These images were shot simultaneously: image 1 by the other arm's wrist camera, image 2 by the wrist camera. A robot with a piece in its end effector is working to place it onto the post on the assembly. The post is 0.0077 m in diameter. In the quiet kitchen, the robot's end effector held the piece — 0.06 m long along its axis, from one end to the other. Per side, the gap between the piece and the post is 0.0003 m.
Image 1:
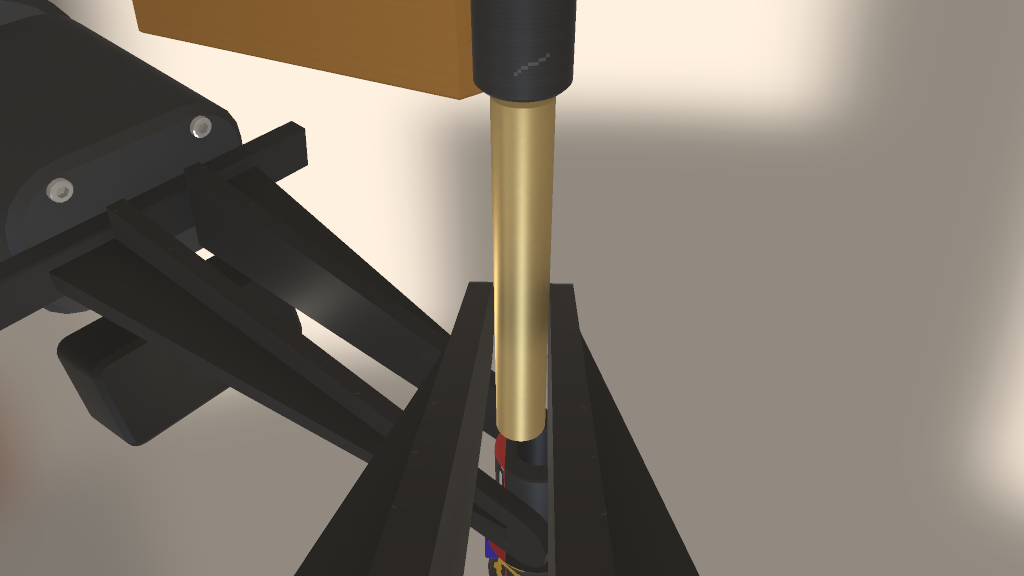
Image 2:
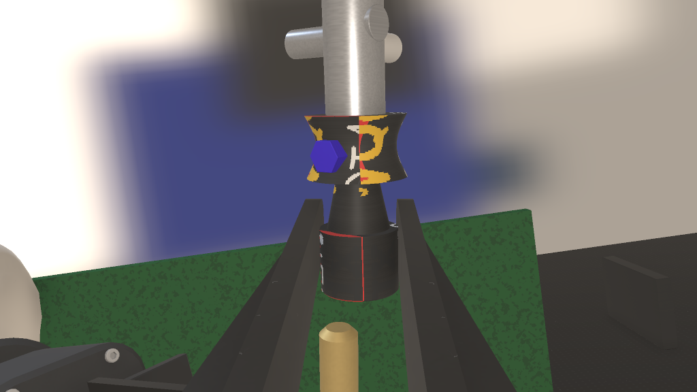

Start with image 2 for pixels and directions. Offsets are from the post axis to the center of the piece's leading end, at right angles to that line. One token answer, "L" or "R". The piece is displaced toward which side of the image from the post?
R

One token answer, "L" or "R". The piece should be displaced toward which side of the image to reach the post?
L
